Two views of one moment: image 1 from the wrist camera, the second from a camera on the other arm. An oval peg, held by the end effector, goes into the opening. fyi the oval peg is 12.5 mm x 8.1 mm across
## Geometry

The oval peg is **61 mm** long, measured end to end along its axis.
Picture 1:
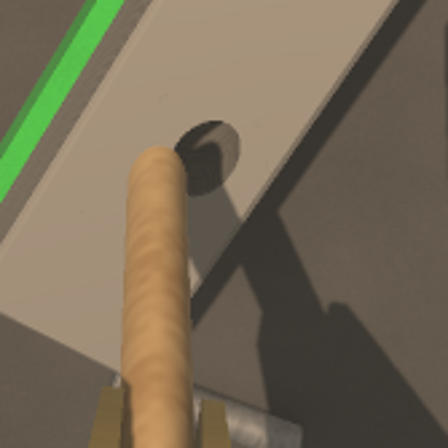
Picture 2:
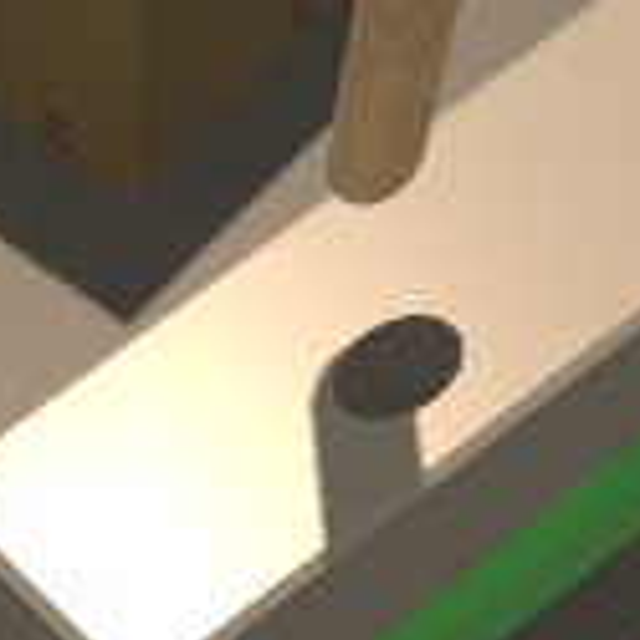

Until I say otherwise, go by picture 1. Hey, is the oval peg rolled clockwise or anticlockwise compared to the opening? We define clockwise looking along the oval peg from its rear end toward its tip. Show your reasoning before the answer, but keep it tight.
Across its tip, its midline runs from [127, 182] to [185, 188]
Matched to the opening, that would run from [131, 172] to [182, 197]
So it's rolled about 23° anticlockwise
=> anticlockwise
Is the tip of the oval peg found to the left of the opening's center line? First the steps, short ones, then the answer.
Tip at [156, 185], opening at [203, 159]
Gap along the axis ≈ 19.7 mm
Pushed straight in, it lands at [162, 118]
Its miss has a component of 43.9 px to the left
Scale that way ≈ 6.72 px/mm
Offset = 43.9 / 6.72 = 6.5 mm
=> yes
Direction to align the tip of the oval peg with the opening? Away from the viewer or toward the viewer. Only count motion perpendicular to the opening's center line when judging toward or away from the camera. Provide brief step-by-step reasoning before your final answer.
Picture 1: tip at [156, 185], opening at [203, 159]
Picture 2: tip at [376, 150], opening at [397, 367]
Let g be the gap along the axis, d the offset away from picture 1's camera, and s the offset to the right in picture 1
s ≈ -6.5 mm
In picture 1 it looks 3.8 mm out along the axis: 0.49 g + 0.87 d + 0.03 s = 3.8
In picture 2 it looks 17.9 mm out along the axis: 0.6 g - 0.79 d - 0.15 s = 17.9
Solving: g = 19.7 mm, d = -6.5 mm
=> away
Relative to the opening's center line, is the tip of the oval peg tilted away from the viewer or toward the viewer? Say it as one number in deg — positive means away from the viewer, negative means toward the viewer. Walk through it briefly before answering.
If it were straight, the oval peg would be seen about 30° from end-on
It's seen about 32° from end-on
Its rear end leans 32 - 30 = 2° away from the viewer, so its tip points toward the viewer
=> -2
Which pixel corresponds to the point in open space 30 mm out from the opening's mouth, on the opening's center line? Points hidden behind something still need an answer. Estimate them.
[201, 270]
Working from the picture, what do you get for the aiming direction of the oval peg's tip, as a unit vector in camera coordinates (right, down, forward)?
[0.05, -0.40, 0.92]
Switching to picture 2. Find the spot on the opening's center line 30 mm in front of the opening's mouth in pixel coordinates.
[438, 149]
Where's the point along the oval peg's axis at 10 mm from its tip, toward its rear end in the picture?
[392, 74]
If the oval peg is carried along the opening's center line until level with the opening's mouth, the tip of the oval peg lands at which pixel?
[354, 292]
